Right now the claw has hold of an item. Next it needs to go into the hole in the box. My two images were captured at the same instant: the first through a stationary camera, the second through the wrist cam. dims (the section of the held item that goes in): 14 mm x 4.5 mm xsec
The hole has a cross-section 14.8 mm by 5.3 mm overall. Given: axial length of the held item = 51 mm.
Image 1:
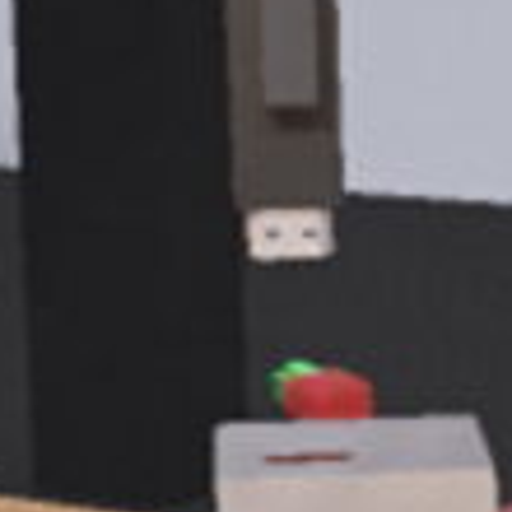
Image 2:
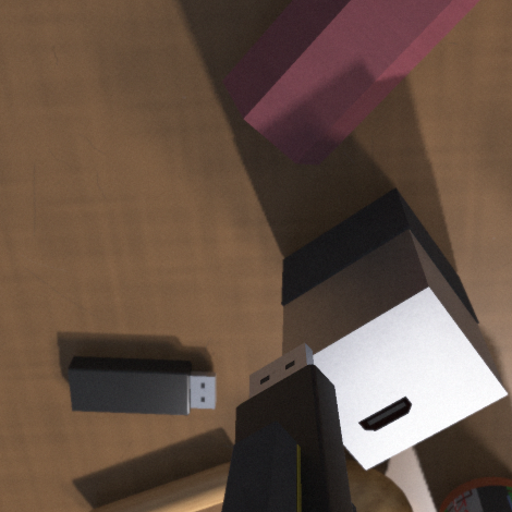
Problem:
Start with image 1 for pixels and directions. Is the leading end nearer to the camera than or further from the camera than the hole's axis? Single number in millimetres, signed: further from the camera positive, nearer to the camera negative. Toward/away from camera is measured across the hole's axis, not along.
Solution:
43.7
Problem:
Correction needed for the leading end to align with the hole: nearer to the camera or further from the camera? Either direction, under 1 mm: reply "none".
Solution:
nearer
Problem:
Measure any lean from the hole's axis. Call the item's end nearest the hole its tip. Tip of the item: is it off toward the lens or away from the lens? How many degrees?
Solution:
Away from the lens, 6.2°
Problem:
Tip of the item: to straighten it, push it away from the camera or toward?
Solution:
Toward
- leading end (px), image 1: (291, 254)
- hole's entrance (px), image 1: (308, 458)
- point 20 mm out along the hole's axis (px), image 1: (305, 336)
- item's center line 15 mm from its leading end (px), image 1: (288, 170)
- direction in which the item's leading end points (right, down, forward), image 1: [0.00, 0.95, 0.30]
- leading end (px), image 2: (283, 364)
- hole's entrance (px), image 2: (387, 415)
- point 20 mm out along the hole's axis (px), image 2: (397, 472)
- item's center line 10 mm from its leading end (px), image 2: (285, 399)
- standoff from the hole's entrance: 26.0 mm
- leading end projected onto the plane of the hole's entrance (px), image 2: (285, 299)
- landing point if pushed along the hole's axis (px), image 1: (295, 400)
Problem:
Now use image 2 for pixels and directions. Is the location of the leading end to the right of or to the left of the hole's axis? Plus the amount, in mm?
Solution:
left, 22.7 mm
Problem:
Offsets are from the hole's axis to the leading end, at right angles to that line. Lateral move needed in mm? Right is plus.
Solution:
22.7 mm
